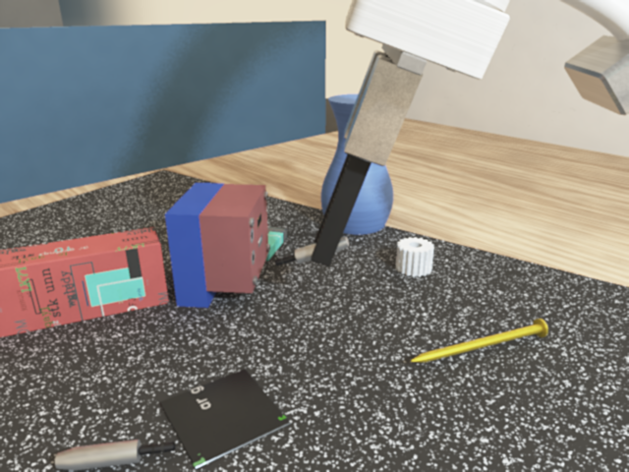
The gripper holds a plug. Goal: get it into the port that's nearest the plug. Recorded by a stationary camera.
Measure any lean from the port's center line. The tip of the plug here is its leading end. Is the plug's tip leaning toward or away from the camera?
It's leaning away from the camera.

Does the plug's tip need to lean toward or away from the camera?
It needs to lean toward the camera.

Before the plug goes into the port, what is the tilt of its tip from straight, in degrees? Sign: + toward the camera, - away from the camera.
-12.4°

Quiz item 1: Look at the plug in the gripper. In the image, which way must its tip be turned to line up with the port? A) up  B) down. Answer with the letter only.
A

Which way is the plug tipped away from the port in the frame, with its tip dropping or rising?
dropping

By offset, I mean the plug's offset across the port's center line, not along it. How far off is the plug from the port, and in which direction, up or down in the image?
2.8 mm down

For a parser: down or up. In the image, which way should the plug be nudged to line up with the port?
up
